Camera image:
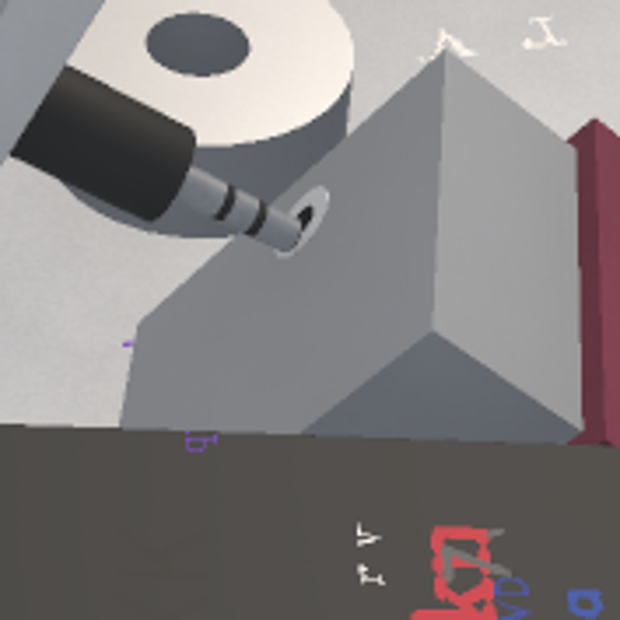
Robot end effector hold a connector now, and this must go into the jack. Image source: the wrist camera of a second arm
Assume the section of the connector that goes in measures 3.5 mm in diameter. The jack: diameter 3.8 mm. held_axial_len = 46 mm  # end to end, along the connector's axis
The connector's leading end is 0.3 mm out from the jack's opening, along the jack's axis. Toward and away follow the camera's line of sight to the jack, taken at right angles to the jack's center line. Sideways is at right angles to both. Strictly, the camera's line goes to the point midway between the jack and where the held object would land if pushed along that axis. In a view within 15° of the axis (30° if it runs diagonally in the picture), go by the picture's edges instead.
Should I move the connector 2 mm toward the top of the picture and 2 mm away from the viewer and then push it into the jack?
Not yet. Tilt the connector's back end 7° toward the top of the picture, pivoting on its tip. Then make that move, and push it straight in.
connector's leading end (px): [295, 238]
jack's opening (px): [301, 222]
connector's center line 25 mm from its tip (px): [62, 121]
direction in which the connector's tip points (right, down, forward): [0.81, 0.35, 0.47]
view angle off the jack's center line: 68°
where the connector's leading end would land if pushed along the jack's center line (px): [297, 240]
